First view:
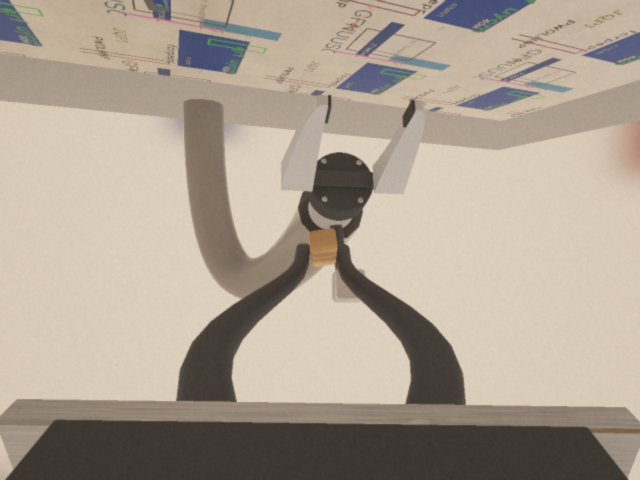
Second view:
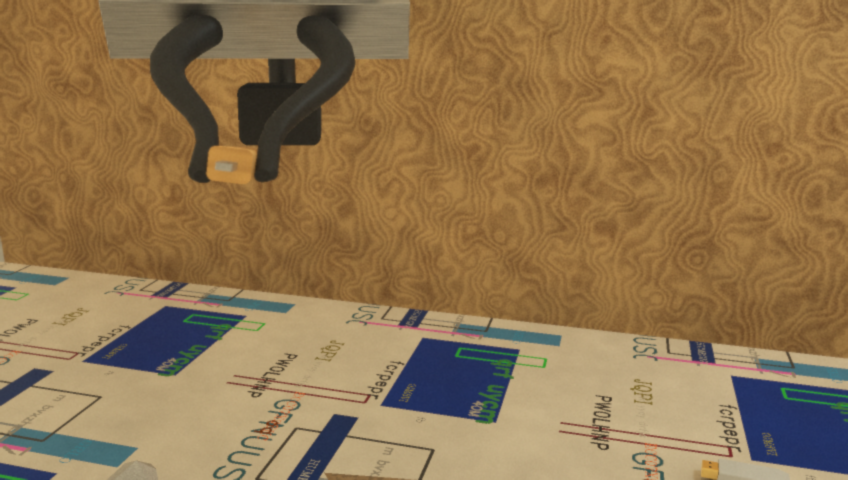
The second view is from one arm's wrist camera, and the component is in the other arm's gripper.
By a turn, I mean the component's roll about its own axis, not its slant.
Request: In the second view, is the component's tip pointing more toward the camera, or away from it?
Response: Toward

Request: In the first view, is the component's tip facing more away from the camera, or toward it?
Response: Away

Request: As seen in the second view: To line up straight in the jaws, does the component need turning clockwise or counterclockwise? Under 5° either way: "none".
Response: Counterclockwise

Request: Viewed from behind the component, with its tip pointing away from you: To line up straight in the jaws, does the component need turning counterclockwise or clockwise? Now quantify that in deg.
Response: Clockwise, 8°
